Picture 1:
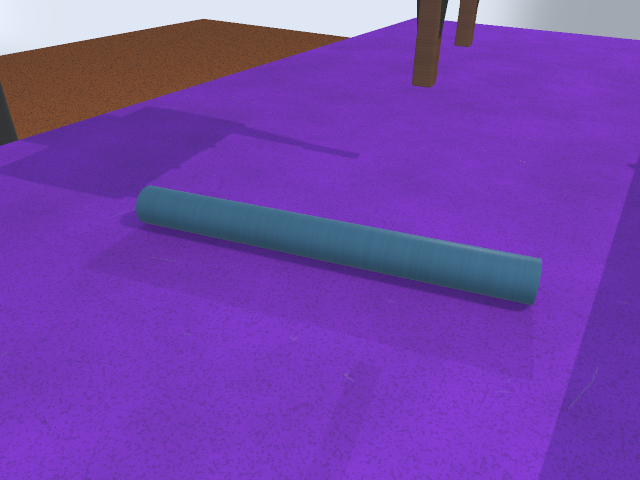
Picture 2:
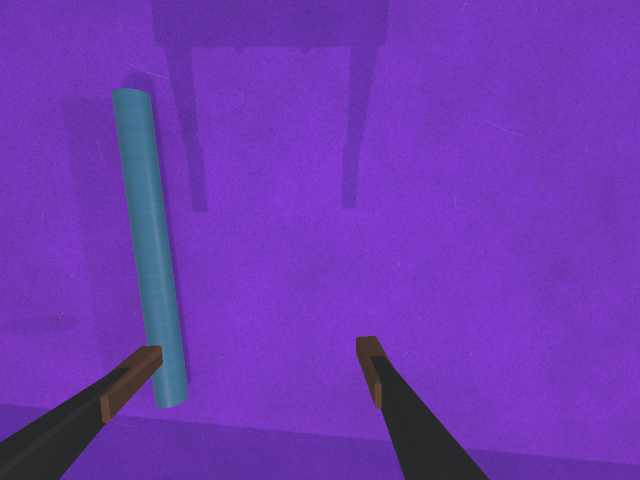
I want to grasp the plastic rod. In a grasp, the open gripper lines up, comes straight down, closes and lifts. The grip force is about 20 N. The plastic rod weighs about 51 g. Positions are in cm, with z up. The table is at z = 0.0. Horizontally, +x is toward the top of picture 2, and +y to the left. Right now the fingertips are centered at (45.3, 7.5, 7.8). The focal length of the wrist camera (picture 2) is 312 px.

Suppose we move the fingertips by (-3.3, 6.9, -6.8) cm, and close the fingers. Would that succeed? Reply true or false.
true

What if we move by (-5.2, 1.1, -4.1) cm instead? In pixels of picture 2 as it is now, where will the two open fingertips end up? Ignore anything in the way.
(179, 410) and (323, 403)

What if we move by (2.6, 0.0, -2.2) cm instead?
(181, 281) and (349, 275)

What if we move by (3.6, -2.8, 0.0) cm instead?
(228, 268) and (422, 262)

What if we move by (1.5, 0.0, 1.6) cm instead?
(140, 335) and (363, 326)
